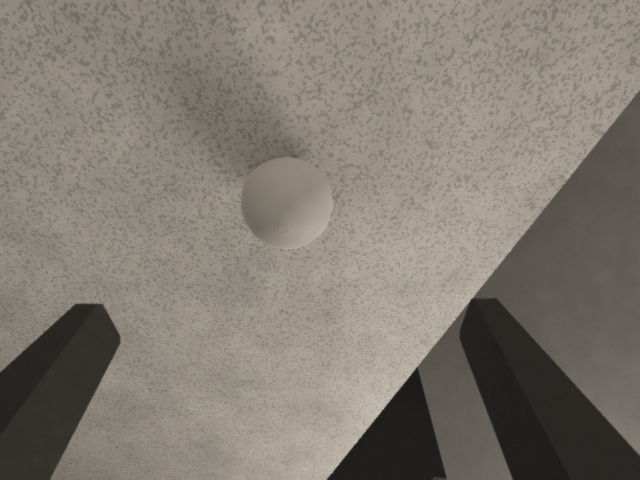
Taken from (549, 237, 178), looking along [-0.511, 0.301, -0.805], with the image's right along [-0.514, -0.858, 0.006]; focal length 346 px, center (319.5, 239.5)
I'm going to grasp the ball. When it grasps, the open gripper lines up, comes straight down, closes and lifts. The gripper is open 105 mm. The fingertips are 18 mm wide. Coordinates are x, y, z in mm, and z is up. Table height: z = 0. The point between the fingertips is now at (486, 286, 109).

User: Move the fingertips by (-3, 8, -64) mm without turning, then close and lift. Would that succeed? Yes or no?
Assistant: No

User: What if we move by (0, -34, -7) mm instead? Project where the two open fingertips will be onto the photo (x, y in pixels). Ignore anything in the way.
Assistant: (204, 259) and (572, 255)

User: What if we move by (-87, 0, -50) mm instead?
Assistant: (287, 339) and (481, 337)

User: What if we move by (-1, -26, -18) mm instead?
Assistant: (196, 250) and (527, 246)

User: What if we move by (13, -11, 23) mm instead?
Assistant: (45, 350) and (532, 344)

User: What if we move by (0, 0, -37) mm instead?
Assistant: (158, 245) and (431, 241)

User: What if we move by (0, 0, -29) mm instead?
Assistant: (149, 259) and (437, 255)

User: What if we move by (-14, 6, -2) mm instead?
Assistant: (136, 346) and (457, 342)
